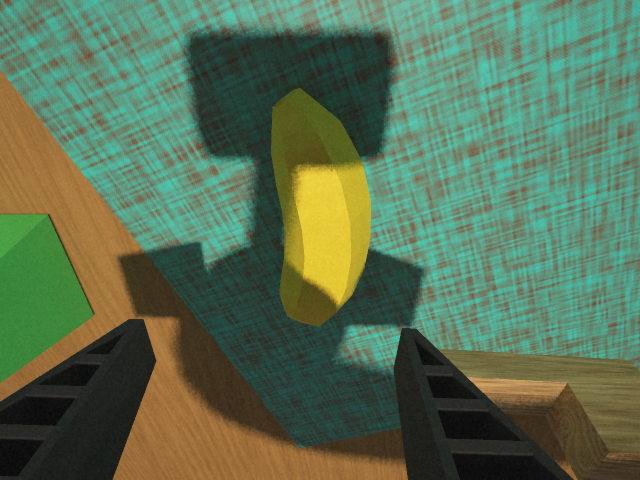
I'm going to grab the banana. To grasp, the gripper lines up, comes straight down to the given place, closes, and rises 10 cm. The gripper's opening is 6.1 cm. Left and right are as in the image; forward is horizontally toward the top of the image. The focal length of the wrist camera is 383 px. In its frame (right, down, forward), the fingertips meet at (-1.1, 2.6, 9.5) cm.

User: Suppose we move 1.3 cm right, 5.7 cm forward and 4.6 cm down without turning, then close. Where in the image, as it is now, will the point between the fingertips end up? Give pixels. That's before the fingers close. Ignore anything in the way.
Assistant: (328, 64)

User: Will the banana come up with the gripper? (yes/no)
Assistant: no

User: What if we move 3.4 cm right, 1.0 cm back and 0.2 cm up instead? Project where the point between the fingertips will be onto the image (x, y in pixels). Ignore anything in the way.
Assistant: (410, 381)

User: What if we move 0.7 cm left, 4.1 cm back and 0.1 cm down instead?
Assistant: (262, 431)

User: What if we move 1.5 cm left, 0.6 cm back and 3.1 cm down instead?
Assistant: (239, 282)

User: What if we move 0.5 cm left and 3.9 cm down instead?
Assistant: (273, 253)

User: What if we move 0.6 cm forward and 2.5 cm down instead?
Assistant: (282, 265)

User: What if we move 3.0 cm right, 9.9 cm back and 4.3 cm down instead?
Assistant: (359, 417)
